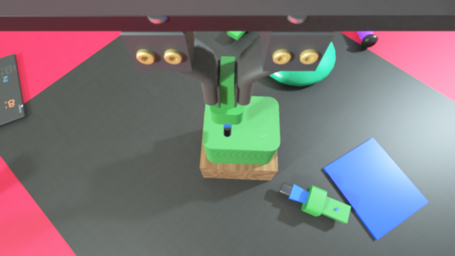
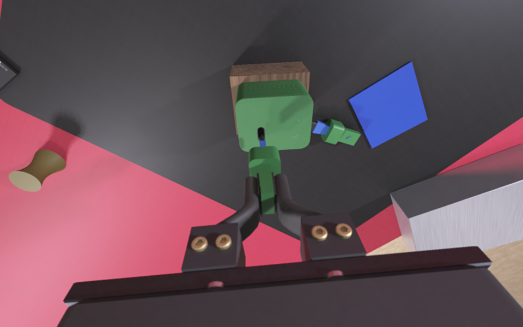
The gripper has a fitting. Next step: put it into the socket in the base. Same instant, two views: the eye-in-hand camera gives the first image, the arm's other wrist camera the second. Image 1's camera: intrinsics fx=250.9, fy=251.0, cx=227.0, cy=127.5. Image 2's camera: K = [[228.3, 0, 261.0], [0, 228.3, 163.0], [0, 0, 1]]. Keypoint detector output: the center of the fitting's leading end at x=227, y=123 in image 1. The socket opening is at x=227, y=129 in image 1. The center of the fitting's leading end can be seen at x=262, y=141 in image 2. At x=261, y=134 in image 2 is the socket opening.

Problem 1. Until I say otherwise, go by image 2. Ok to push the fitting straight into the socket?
Yes. It's lined up and straight, so push it straight in.
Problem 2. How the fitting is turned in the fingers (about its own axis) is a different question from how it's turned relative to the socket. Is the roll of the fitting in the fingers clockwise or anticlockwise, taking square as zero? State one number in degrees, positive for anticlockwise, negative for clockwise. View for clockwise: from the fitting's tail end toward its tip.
-2
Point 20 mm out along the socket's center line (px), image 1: x=227, y=115
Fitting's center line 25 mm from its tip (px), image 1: x=227, y=103
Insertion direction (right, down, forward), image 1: [0.00, 0.39, 0.92]
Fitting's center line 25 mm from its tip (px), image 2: x=264, y=165
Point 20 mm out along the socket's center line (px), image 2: x=262, y=150
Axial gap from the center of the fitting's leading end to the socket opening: 9.2 mm
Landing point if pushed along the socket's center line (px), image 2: x=261, y=134
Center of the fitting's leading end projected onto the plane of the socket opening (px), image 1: x=227, y=129
